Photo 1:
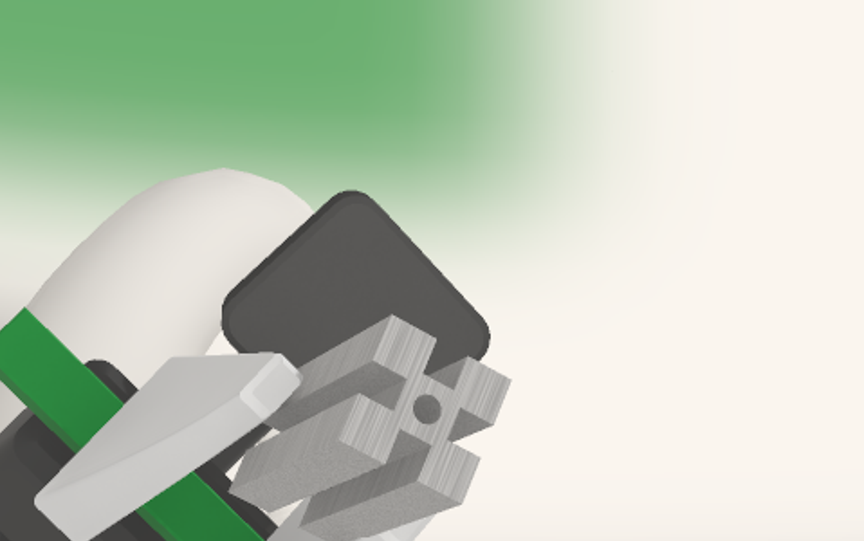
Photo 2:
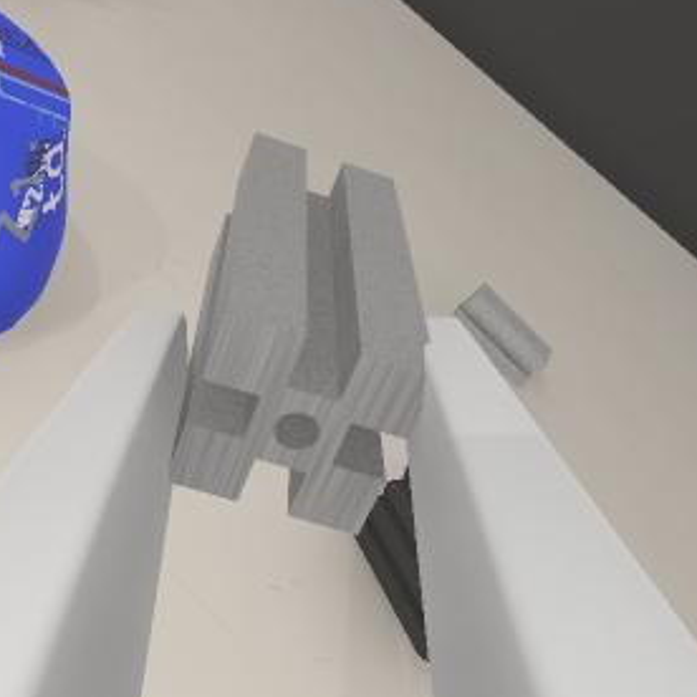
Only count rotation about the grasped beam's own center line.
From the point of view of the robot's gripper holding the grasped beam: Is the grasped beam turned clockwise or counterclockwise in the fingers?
Clockwise
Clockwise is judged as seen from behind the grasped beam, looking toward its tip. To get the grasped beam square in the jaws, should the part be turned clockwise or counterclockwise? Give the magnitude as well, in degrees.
18° counterclockwise
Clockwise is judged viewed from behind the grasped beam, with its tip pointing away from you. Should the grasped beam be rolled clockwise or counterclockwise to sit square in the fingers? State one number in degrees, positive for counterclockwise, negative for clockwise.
+18
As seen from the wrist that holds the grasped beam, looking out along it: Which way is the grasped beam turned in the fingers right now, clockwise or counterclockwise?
Clockwise
